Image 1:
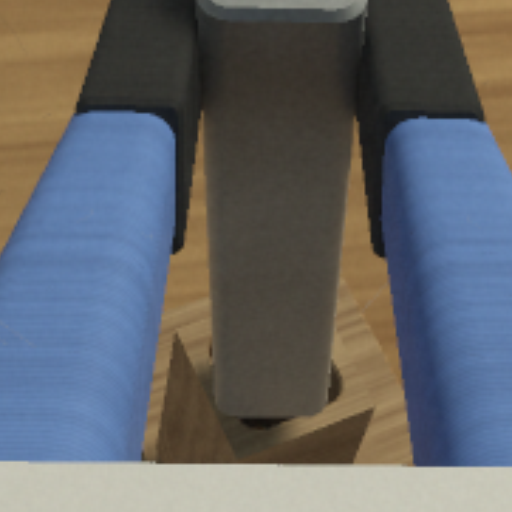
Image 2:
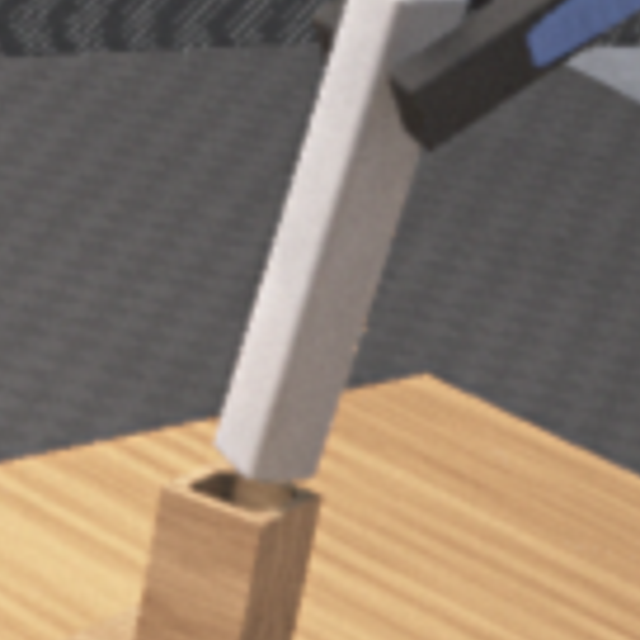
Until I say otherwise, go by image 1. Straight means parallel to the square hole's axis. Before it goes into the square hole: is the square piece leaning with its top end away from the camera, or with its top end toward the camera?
toward

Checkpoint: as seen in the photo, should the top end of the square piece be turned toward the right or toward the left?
right

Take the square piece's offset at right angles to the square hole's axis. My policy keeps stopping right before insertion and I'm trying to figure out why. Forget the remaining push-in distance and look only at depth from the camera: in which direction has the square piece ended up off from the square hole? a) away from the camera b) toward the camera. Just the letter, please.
b

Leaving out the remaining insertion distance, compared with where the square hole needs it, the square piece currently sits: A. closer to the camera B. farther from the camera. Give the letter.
A

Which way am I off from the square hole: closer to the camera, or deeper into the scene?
Closer to the camera.

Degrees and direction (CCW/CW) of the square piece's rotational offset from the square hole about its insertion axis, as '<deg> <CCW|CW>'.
26 CW
